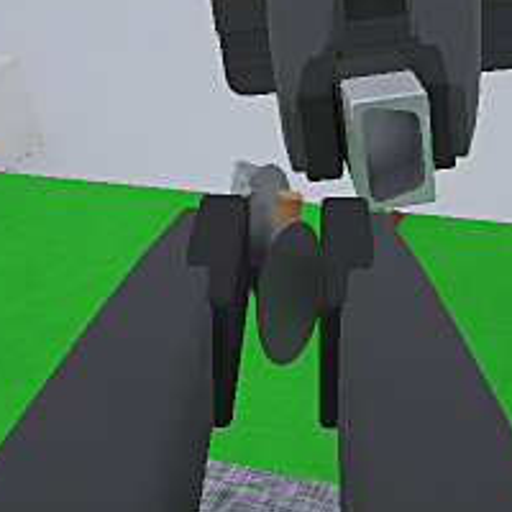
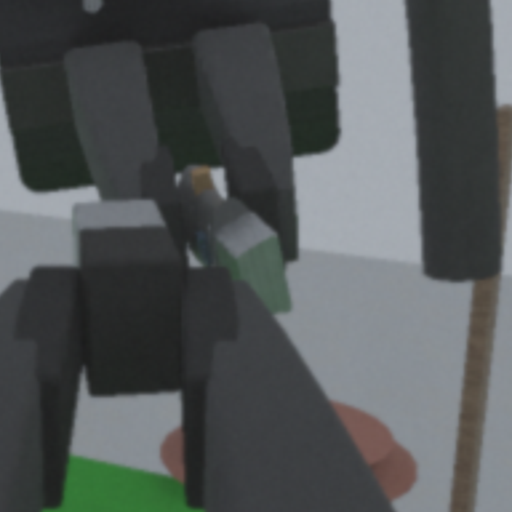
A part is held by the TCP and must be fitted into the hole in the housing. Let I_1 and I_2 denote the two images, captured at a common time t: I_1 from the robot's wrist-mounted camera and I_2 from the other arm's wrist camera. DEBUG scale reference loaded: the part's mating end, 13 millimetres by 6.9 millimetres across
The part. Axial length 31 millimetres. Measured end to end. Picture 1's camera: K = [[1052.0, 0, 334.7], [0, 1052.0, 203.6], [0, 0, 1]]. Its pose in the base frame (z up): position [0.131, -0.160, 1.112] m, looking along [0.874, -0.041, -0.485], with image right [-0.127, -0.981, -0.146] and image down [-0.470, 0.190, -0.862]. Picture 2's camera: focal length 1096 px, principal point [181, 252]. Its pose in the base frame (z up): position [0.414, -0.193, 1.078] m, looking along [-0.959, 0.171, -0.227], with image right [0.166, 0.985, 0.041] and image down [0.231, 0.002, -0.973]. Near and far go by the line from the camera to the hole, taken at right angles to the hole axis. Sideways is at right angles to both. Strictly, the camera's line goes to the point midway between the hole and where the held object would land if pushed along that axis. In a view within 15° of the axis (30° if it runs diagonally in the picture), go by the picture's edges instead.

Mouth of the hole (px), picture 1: [394, 153]
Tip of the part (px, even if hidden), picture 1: [252, 201]
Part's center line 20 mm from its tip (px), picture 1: [275, 258]
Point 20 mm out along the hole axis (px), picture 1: [419, 205]
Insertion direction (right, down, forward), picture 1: [-0.11, -0.38, 0.92]
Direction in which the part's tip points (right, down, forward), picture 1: [-0.22, -0.37, 0.90]
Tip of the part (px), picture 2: [264, 280]
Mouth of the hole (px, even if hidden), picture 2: [114, 261]
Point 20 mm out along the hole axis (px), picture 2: [100, 217]
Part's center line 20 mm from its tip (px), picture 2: [221, 237]
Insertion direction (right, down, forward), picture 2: [0.16, 0.33, -0.93]
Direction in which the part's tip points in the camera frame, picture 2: [0.27, 0.32, -0.91]
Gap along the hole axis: 0.5 mm
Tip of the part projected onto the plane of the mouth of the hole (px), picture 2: [265, 281]
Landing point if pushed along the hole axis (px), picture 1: [251, 200]
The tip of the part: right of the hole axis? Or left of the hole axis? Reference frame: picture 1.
Left
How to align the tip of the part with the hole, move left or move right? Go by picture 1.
Right
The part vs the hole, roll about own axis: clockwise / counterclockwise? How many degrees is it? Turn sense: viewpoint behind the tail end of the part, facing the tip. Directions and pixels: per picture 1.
Clockwise, 14°
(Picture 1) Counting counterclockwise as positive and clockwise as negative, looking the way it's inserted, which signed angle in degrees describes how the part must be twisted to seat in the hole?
14°
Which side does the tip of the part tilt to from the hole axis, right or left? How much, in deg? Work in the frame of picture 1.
Left, 6°
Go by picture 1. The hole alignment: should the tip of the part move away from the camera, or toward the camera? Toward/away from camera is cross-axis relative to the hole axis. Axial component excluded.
Toward
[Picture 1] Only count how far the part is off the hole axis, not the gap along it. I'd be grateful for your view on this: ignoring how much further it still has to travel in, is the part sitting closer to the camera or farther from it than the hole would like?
farther
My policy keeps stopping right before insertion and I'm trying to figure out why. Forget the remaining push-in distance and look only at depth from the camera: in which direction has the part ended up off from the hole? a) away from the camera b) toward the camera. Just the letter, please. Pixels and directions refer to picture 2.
a
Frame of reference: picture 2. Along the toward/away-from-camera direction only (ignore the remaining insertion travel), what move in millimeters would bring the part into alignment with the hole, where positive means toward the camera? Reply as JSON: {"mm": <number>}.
{"mm": 12.8}
